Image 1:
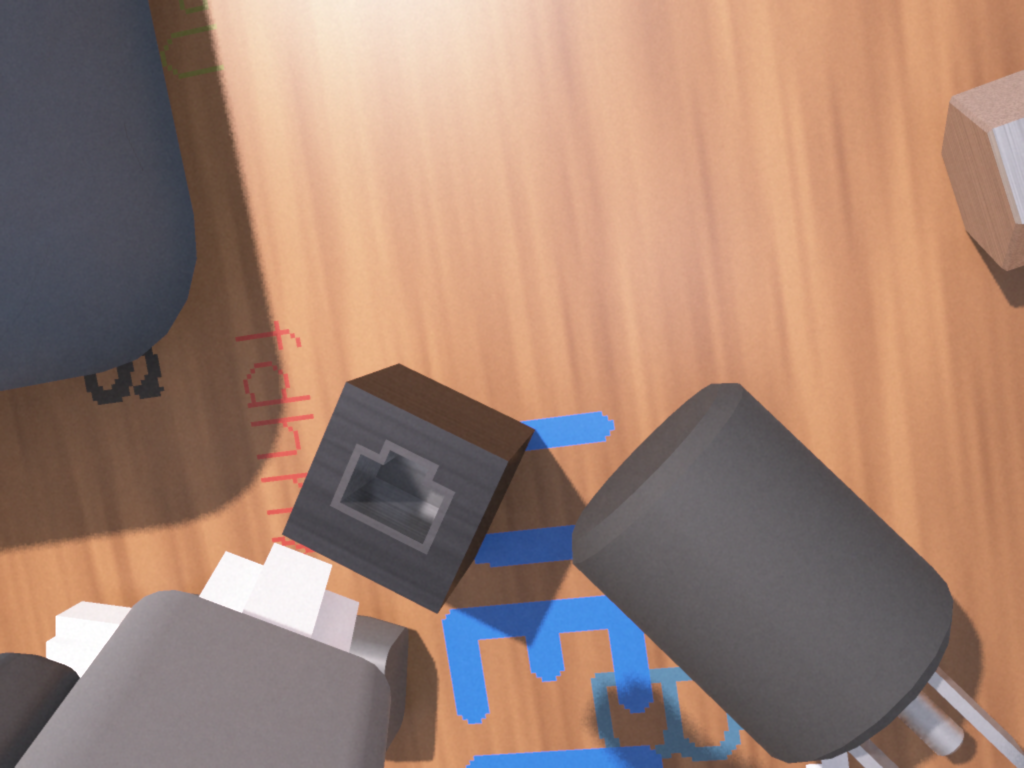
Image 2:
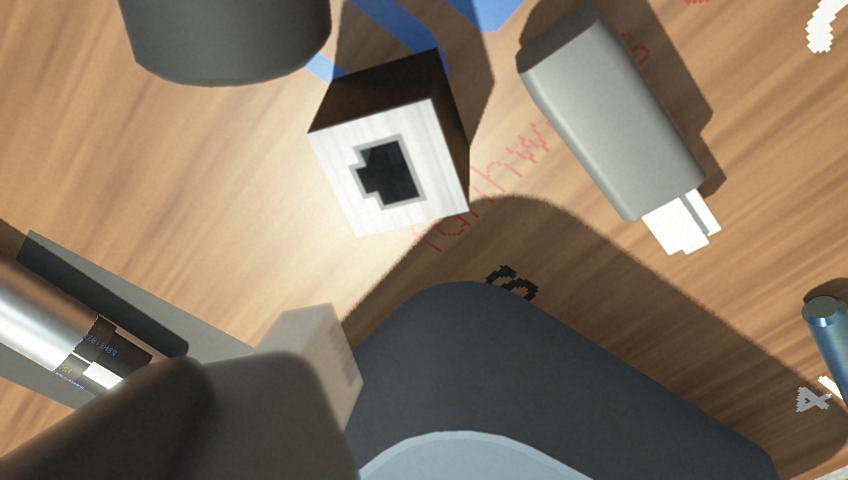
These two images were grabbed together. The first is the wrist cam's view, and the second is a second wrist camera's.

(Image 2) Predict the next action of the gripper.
Swing the held plug's back end 9 degrees right and 12 degrees away from the camera, pivoting on its tip. Move the held plug 3.7 mm right and 0.7 mm away from the camera. Then push it straight in.
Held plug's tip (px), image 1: x=278, y=610
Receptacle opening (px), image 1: x=391, y=498
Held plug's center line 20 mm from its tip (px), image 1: x=223, y=754
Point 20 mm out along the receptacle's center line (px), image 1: x=337, y=543
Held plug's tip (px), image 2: x=323, y=346
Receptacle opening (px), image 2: x=390, y=173
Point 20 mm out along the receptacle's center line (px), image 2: x=376, y=242
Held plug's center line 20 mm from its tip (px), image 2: x=257, y=466
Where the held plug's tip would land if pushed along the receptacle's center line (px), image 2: x=371, y=165
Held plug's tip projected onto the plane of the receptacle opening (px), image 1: x=417, y=489
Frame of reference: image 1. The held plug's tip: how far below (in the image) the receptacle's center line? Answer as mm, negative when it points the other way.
-1.4
